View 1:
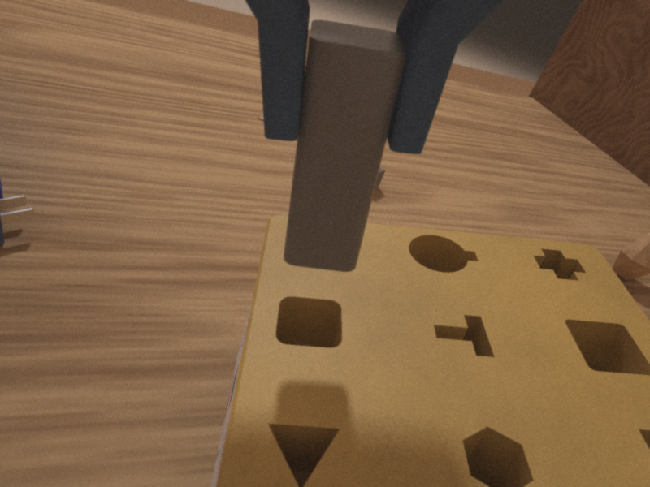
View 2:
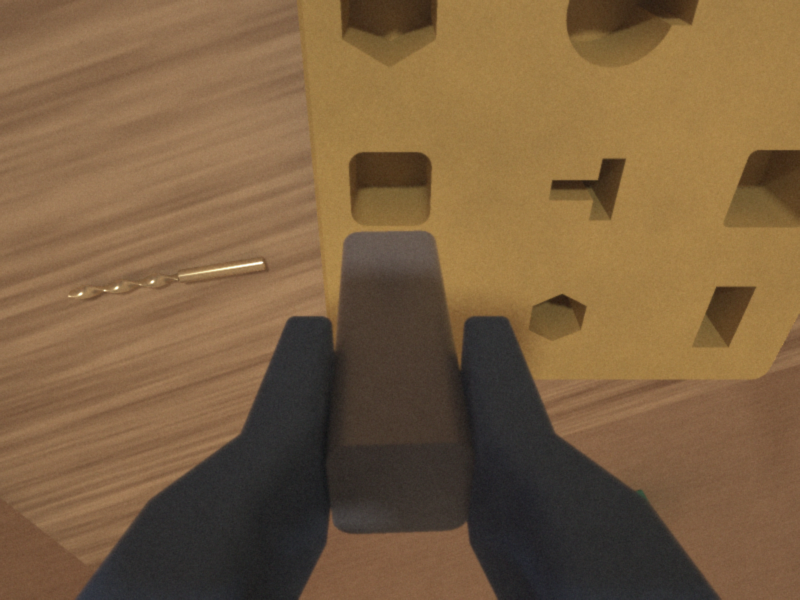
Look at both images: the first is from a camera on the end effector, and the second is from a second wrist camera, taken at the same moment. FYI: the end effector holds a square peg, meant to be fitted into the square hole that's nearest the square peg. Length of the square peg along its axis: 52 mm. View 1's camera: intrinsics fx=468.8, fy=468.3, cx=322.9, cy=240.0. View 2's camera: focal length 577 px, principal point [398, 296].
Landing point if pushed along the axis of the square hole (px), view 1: [310, 327]
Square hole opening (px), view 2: [390, 190]
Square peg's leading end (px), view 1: [320, 246]
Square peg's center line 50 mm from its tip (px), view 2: [400, 480]
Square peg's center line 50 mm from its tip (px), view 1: [355, 44]
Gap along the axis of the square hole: 31 mm
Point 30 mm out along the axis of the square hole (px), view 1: [319, 242]
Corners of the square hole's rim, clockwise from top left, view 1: [280, 295], [341, 300], [342, 349], [274, 343]
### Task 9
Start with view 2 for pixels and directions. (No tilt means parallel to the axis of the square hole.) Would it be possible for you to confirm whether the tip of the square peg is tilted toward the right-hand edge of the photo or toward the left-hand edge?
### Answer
It is tilted toward the left-hand edge.
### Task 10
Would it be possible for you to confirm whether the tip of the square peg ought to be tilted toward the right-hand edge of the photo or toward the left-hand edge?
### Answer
It ought to be tilted toward the right-hand edge.
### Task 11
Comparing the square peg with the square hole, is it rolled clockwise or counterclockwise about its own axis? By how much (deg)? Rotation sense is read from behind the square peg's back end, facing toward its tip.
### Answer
0°
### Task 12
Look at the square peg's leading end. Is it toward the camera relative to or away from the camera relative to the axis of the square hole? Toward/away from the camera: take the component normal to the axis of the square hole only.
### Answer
Away
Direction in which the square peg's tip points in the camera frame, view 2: [-0.04, -0.58, 0.81]
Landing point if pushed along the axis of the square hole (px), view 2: [391, 199]
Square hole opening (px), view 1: [309, 320]
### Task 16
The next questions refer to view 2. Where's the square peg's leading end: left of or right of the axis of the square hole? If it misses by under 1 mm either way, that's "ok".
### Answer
ok
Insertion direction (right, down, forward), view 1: [-0.10, 0.79, 0.60]
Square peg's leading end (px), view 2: [390, 271]
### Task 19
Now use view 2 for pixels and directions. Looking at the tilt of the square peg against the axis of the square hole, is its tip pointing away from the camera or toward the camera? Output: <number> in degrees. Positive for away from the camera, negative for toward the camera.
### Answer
+1
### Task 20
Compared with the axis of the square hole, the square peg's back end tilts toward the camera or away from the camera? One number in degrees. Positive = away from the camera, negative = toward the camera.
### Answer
-1
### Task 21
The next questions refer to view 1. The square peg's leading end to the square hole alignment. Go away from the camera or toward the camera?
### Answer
Away
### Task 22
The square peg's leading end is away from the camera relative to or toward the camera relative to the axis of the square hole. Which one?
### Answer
Toward
